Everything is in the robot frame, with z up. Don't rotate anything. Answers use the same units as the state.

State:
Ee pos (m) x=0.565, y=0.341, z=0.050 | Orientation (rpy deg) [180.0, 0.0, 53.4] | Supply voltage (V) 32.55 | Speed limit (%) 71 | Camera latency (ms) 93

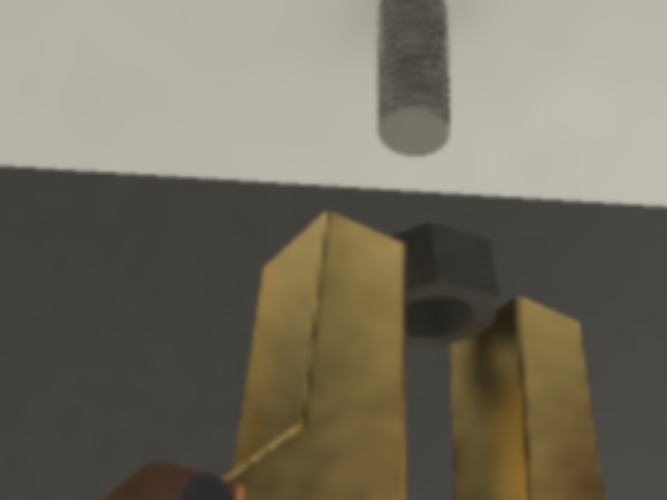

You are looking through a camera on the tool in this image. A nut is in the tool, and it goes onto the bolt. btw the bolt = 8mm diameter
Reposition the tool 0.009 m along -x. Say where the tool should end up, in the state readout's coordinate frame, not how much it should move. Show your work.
Now at x=0.565, y=0.341, z=0.050
Move by x=-0.009, y=0.000, z=0.000
x: 0.565 - 0.009 = 0.556
y: 0.341 + 0.000 = 0.341
z: 0.050 + 0.000 = 0.050
Final answer: x=0.556, y=0.341, z=0.050
